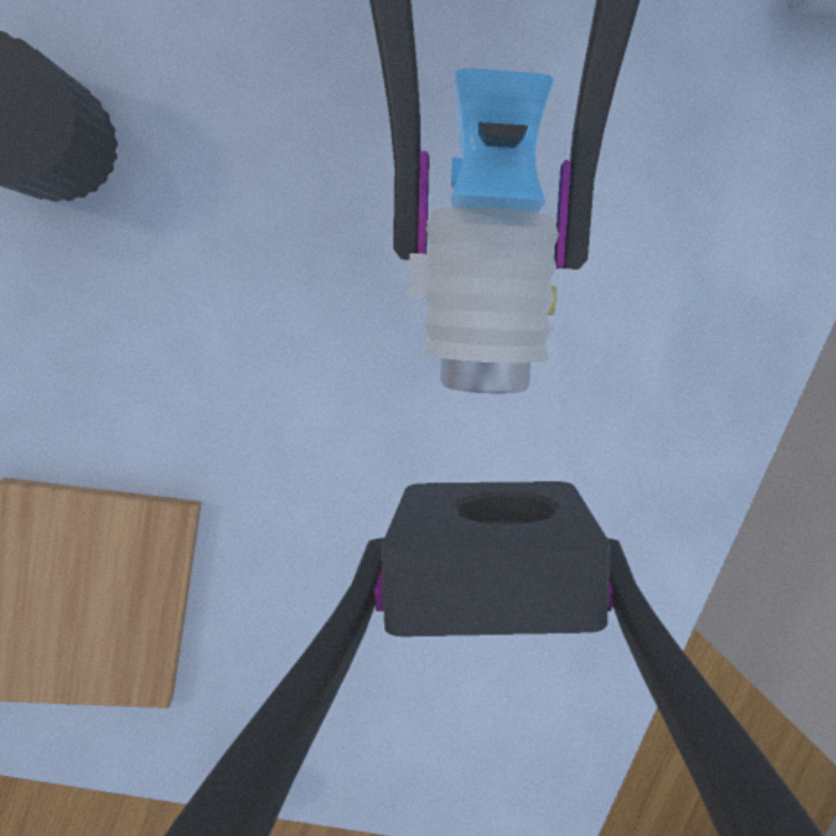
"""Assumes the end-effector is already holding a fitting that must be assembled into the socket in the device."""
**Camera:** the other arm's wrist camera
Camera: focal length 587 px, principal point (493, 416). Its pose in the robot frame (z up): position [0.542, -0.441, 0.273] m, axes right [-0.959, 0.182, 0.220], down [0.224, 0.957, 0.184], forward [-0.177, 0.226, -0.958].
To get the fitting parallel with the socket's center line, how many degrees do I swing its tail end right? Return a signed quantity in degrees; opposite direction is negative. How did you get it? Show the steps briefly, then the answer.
Tip at (484, 386)
50 mm back along its center line: (496, 147)
If it were straight, that would be at (482, 149)
The difference has a component of 13.7 px right
At about 4.8 px/mm, that's 13.7 / 4.8 = 2.9 mm
Its tail end leans asin(2.9 / 50) = 3° that way, so its tip points left
So: -3
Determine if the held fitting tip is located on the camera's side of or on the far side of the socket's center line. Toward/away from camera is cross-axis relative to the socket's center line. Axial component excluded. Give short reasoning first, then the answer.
Tip at (484, 386), socket at (506, 506)
Gap along the axis ≈ 25.3 mm
Pushed straight in, it lands at (485, 496)
Its miss has a component of 10.1 px away from the camera
Scale that way ≈ 1.32 px/mm
Offset = 10.1 / 1.32 = 7.7 mm
So: Far side
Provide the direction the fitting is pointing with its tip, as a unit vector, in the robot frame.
[0.23, 0.97, -0.02]
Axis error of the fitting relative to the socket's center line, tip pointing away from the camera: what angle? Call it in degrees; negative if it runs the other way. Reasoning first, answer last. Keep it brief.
Tip at (484, 386)
50 mm back along its center line: (496, 147)
If it were straight, that would be at (482, 149)
The difference has a component of 3.0 px towards the camera
At about 1.43 px/mm, that's 3.0 / 1.43 = 2.1 mm
Its tail end leans asin(2.1 / 50) = 2° that way, so its tip points away from the camera
So: 2
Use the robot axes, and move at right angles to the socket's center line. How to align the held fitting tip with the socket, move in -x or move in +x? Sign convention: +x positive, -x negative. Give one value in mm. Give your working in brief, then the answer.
Move right ≈ 4.7 mm, along [-0.96, 0.18, 0.22]
Move away from the camera ≈ -7.6 mm, along [-0.21, 0.08, -0.97]
x: 4.7 × -0.96 + -7.6 × -0.21 = -2.9 mm
So: -2.9
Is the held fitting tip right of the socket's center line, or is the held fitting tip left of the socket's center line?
Left
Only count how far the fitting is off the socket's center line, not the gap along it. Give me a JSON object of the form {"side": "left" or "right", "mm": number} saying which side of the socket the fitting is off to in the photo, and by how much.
{"side": "left", "mm": 4.7}
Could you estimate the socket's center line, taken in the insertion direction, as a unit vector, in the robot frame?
[0.19, 0.98, 0.04]
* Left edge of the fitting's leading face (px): (442, 384)
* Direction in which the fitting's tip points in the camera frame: [-0.05, 0.98, 0.19]
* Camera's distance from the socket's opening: 12.9 cm
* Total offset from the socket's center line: 9.0 mm
